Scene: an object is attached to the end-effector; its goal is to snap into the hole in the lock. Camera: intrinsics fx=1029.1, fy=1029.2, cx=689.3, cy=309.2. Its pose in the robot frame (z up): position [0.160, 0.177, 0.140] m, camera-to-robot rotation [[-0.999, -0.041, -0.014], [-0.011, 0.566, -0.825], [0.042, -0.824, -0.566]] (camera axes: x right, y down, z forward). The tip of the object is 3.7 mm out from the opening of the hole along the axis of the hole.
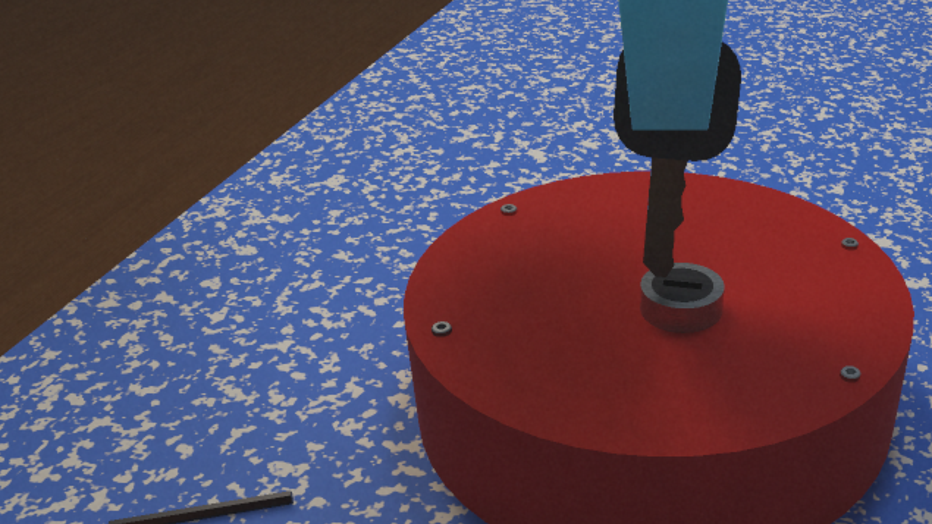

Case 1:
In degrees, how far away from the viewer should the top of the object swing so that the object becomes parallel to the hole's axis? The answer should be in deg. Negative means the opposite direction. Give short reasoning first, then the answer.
If it were straight, the object would be seen about 57° from end-on
It's seen about 76° from end-on
Its top leans 76 - 57 = 19° away from the viewer, so its lower end points toward the viewer
=> -19

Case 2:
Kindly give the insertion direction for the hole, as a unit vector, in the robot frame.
[0.00, 0.00, -1.00]

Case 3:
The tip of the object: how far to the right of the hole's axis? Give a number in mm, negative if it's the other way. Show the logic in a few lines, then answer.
Lower end at (660, 275), hole at (682, 284)
Gap along the axis ≈ 3.7 mm
Pushed straight in, it lands at (660, 289)
Its miss has a component of 22.2 px to the left
Scale that way ≈ 4.23 px/mm
Offset = 22.2 / 4.23 = 5.2 mm
=> -5.2

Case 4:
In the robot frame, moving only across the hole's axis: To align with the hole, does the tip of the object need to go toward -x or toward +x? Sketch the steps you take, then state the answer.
Move to the right ≈ 5.2 mm, along [-1.00, -0.01, 0.00]
Move away from the viewer ≈ 2.3 mm, along [0.01, -1.00, 0.00]
x: 5.2 × -1.0 + 2.3 × 0.01 = -5.2 mm
=> -x

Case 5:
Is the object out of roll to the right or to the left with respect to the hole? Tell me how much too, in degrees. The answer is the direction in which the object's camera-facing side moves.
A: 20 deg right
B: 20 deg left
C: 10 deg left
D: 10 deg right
D

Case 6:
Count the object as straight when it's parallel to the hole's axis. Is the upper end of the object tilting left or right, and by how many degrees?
Right, 3 degrees

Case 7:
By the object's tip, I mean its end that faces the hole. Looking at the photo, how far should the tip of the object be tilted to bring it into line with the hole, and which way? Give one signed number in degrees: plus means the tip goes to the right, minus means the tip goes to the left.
3°

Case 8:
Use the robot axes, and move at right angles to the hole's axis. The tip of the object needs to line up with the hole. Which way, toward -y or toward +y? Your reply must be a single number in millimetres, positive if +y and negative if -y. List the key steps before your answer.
Move to the right ≈ 5.2 mm, along [-1.00, -0.01, 0.00]
Move away from the viewer ≈ 2.3 mm, along [0.01, -1.00, 0.00]
y: 5.2 × -0.01 + 2.3 × -1.0 = -2.4 mm
=> -2.4

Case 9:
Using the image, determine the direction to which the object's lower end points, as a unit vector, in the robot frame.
[0.05, 0.33, -0.94]

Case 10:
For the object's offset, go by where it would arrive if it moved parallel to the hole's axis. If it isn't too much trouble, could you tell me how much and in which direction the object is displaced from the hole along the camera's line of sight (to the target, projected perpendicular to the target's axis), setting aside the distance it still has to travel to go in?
2.3 mm toward the camera

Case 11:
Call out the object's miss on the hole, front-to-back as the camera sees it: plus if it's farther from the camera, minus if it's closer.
-2.3 mm
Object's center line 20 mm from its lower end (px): (668, 191)
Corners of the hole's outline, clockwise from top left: (663, 279), (702, 283), (701, 289), (662, 285)
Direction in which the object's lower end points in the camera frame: [-0.10, 0.96, 0.26]
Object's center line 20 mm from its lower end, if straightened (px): (662, 200)
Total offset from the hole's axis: 5.7 mm
